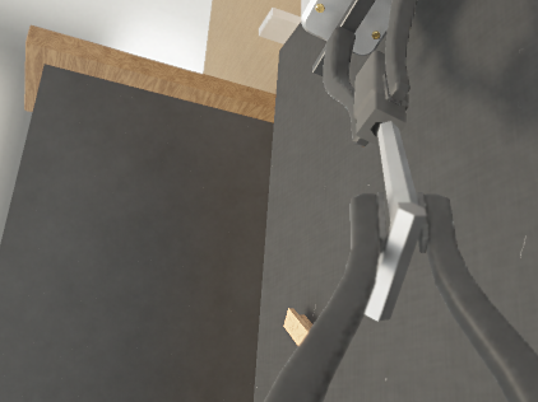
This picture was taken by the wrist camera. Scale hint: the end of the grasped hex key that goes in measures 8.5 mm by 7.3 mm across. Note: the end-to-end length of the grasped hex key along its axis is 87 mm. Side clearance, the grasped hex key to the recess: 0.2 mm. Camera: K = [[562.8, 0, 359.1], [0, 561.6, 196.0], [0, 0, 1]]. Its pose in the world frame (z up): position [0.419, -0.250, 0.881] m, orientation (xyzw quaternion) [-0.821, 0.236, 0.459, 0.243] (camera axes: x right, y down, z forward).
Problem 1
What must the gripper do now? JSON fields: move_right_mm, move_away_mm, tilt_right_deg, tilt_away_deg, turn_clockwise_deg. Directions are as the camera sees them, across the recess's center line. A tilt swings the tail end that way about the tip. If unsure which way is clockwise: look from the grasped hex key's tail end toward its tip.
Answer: {"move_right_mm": -2.9, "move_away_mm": 4.5, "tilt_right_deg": -3, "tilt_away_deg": 22, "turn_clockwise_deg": 15}

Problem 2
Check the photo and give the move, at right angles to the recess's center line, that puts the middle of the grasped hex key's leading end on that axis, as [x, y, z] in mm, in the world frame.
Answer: [-5.3, 0.1, 0.2]

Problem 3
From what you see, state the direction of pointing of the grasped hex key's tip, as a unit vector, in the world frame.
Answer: [-0.35, 0.88, -0.34]

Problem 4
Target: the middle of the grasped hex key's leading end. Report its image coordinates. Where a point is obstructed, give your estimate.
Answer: [388, 130]

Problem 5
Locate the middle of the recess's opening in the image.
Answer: [380, 129]

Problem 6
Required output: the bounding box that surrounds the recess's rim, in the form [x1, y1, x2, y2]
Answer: [370, 122, 391, 136]

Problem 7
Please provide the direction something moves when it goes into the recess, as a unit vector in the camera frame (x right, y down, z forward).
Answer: [0.03, -0.71, 0.70]

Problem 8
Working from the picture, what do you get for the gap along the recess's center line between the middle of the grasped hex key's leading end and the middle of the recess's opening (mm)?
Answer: 6 mm

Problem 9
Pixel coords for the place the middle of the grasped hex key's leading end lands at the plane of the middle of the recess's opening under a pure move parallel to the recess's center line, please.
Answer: [388, 120]

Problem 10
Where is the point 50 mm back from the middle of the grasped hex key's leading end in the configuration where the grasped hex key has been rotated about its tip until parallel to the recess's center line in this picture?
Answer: [389, 225]

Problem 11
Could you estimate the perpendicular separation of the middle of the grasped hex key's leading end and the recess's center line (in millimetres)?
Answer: 5 mm
